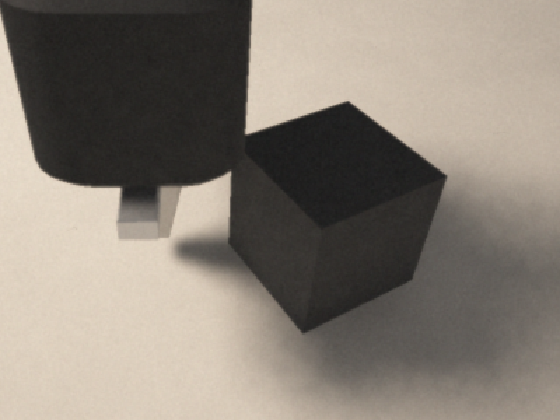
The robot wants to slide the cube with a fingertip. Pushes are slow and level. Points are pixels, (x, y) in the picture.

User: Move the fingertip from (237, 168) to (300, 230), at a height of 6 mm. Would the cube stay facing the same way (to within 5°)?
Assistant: Yes
